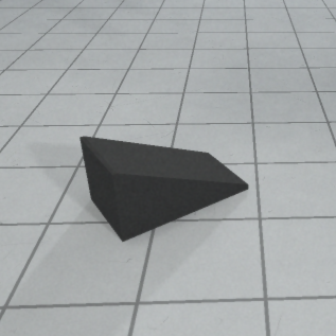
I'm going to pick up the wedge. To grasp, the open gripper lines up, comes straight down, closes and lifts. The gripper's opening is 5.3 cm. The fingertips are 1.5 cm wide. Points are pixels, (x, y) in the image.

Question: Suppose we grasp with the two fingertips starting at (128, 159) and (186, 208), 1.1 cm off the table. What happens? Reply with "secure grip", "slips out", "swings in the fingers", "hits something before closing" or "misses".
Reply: secure grip
